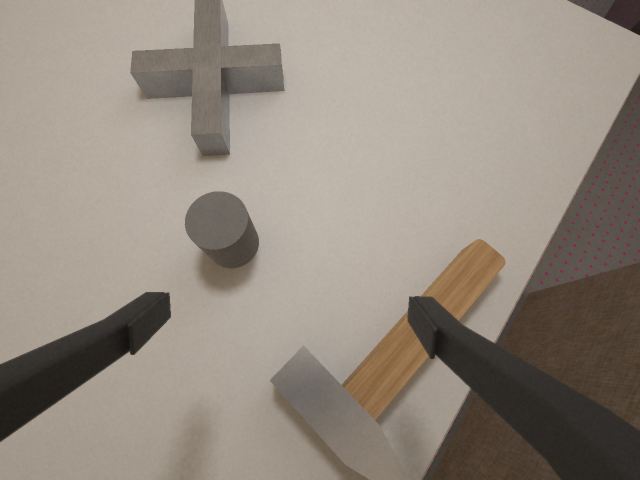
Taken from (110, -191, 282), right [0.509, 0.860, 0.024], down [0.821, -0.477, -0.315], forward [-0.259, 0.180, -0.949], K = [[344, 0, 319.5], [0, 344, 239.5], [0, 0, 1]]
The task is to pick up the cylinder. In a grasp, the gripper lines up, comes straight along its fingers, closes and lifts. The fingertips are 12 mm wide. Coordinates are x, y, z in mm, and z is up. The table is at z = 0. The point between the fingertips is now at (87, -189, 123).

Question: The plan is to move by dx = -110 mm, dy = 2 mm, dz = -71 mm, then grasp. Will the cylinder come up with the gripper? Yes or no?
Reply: No
